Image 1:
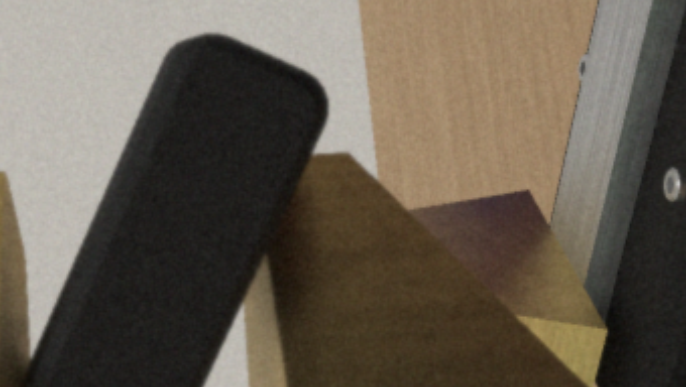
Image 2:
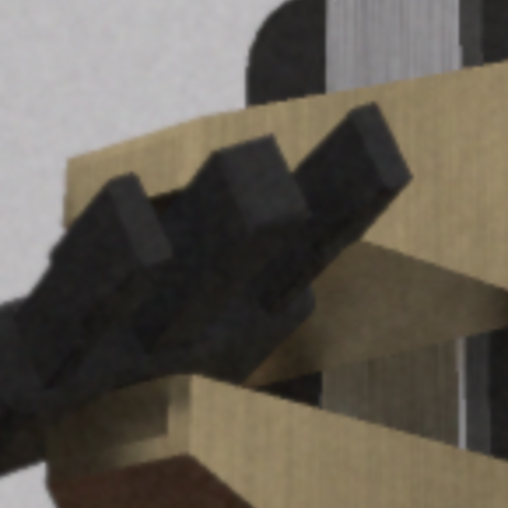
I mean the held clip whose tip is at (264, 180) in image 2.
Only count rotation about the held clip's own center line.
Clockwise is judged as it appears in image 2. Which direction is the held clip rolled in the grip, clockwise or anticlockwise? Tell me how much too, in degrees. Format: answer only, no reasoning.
27 degrees anticlockwise
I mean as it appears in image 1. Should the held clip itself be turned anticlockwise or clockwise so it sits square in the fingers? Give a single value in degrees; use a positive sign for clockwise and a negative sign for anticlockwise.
-27
